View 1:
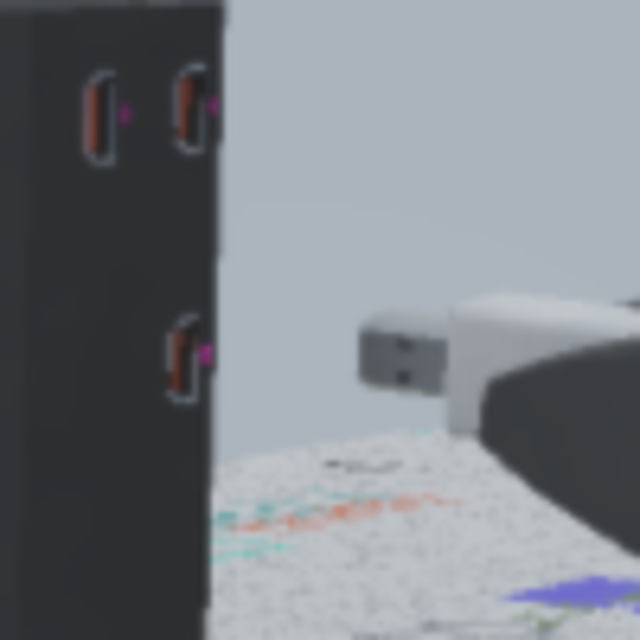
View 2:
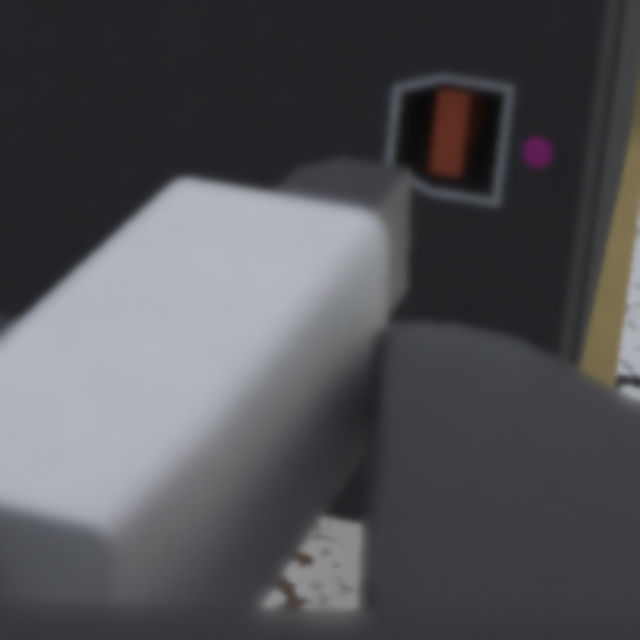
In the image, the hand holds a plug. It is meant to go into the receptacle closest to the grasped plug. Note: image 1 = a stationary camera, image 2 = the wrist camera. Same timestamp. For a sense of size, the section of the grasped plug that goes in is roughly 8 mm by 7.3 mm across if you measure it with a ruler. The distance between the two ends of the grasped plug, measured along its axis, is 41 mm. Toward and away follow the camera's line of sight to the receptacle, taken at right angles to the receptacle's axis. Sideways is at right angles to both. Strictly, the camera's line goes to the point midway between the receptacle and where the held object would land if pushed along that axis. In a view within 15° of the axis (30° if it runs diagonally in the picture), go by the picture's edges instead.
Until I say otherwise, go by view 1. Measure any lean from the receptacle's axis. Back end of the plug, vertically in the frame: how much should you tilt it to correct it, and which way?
4°, up

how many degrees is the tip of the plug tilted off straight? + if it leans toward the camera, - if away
-8°

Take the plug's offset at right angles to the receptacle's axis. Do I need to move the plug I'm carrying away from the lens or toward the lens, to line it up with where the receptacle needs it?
I need to move it away from the lens.

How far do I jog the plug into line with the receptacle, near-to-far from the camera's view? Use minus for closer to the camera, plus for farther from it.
+2.7 mm
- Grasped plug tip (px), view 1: (372, 349)
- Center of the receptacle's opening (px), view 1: (183, 360)
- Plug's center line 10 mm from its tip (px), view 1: (456, 361)
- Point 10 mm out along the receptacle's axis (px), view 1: (270, 366)
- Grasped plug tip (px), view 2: (353, 218)
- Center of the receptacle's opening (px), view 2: (447, 136)
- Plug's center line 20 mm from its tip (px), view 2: (218, 374)
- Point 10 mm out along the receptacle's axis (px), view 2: (423, 189)
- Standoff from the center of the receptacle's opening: 22.4 mm
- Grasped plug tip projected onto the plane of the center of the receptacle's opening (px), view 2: (417, 96)
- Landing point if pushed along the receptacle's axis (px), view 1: (175, 337)

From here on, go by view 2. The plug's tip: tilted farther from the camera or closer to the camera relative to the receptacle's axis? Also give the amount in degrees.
6° closer

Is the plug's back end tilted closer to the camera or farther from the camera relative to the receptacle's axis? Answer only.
Farther

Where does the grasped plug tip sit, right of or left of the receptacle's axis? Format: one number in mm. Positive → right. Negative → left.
-3.2

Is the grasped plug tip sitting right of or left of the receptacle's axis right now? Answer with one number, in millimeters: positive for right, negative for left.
-3.2

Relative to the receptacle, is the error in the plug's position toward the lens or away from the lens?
Toward the lens
